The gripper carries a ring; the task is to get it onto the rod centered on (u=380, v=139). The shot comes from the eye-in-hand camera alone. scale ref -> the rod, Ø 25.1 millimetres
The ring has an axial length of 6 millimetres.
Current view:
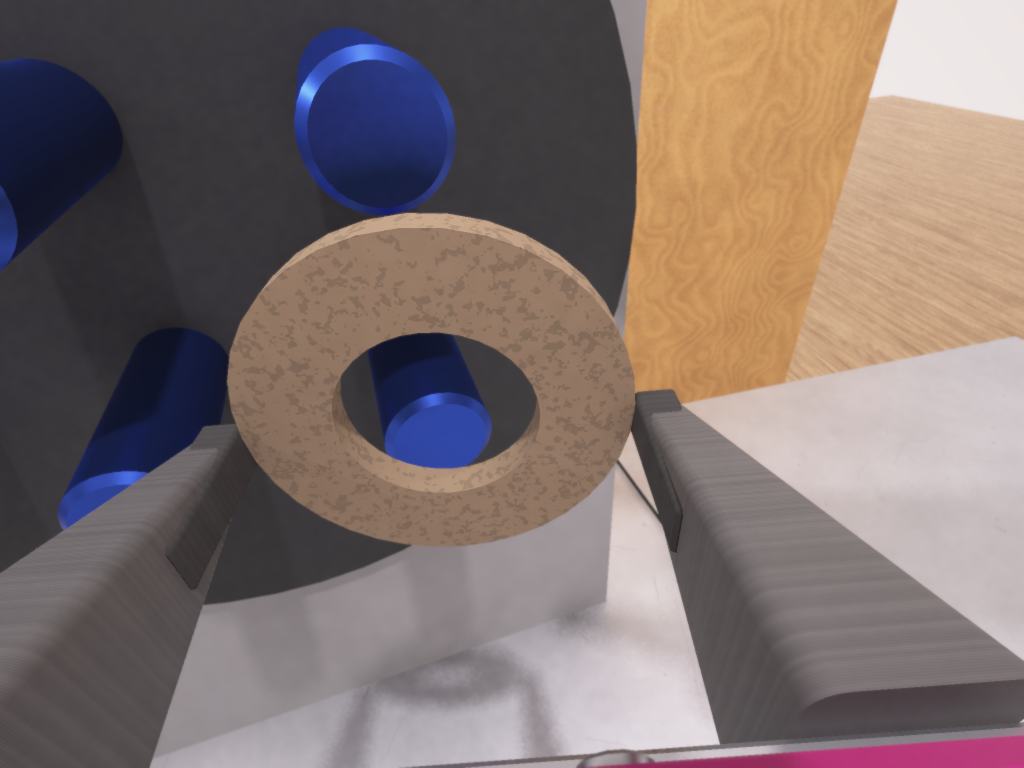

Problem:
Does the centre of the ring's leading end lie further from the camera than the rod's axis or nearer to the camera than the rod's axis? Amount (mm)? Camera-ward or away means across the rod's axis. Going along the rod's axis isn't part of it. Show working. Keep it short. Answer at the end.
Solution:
Leading end at (440, 398), rod at (380, 139)
Gap along the axis ≈ 21.5 mm
Pushed straight on, it lands at (418, 336)
Its miss has a component of 195.7 px further from the camera
Scale that way ≈ 5.47 px/mm
Offset = 195.7 / 5.47 = 35.8 mm
Answer: Further, 35.8 mm
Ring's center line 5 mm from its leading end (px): (437, 417)
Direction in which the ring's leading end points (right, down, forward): [-0.04, -0.59, 0.81]
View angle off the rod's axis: 12 deg
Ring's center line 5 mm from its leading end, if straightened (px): (446, 416)
